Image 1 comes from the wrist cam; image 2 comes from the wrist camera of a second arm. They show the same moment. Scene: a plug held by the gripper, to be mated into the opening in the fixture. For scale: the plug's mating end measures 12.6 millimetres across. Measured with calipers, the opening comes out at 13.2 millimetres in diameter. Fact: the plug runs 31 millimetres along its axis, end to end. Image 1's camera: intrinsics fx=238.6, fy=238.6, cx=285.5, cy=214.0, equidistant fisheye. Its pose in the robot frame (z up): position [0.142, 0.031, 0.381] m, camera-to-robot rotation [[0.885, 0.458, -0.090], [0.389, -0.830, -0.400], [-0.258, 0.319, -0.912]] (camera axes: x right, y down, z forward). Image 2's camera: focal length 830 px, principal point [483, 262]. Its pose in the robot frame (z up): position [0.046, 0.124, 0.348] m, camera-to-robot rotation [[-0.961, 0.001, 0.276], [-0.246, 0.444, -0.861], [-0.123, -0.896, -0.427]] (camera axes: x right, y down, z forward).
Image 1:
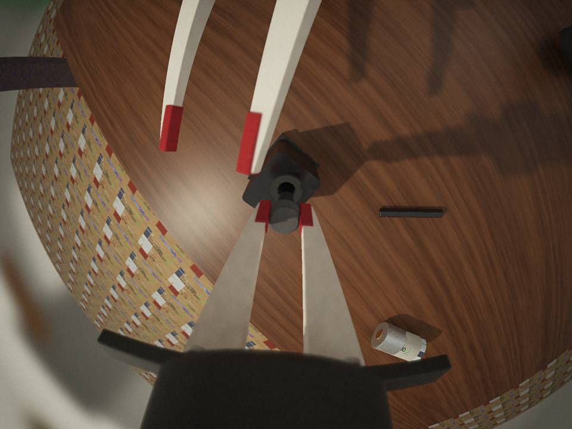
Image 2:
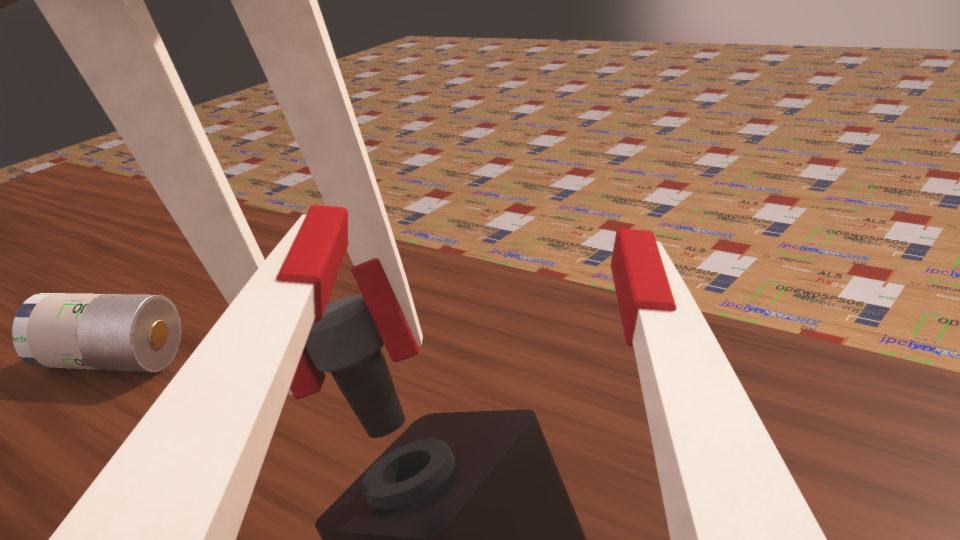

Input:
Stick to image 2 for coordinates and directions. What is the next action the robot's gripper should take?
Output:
It's lined up and straight, so push it straight in.
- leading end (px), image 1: [286, 197]
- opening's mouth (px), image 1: [286, 190]
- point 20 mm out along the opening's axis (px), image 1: [285, 203]
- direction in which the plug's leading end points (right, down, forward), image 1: [0.03, -0.50, 0.87]
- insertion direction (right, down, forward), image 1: [0.03, -0.50, 0.87]
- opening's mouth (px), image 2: [405, 466]
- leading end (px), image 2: [386, 426]
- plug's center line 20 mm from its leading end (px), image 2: [352, 353]
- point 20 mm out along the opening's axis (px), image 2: [372, 396]
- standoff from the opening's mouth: 11 mm
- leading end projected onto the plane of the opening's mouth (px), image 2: [405, 466]
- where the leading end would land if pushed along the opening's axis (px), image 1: [286, 190]
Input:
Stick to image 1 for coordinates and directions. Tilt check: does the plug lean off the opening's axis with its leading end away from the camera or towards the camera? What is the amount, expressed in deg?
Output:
0°
